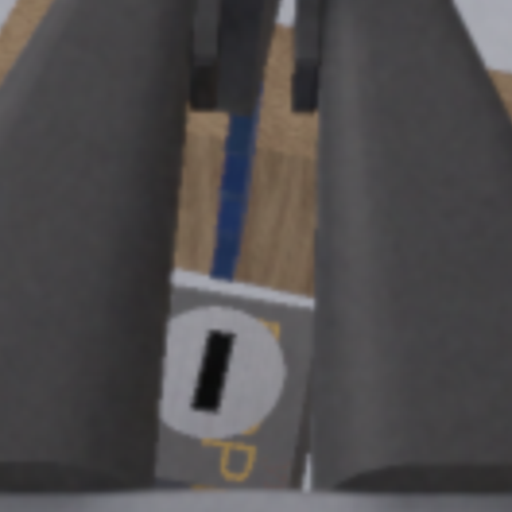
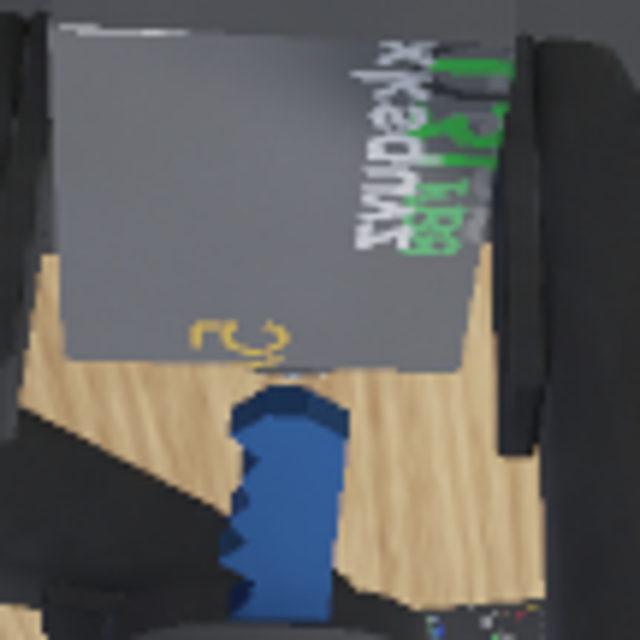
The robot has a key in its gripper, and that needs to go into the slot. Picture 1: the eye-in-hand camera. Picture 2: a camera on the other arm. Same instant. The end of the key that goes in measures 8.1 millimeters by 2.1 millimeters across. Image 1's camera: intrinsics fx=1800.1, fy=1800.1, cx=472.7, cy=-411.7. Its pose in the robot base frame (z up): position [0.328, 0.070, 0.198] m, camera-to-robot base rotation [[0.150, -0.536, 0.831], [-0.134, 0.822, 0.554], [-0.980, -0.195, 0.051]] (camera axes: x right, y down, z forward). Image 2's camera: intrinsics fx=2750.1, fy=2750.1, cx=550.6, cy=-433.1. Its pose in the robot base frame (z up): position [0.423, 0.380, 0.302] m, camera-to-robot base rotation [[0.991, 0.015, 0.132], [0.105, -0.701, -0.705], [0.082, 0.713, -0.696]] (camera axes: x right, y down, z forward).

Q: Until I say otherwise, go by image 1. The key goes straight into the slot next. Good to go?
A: Yes. It's lined up and straight, so guide it straight in.
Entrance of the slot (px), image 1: (213, 371)
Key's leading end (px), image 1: (225, 266)
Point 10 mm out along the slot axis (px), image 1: (221, 310)
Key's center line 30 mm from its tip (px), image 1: (252, 50)
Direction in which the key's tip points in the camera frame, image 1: [-0.15, 0.82, 0.55]
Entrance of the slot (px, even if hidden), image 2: (295, 267)
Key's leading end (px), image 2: (287, 401)
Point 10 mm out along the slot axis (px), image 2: (289, 349)
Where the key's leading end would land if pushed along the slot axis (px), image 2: (298, 269)
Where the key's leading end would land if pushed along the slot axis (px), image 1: (212, 369)
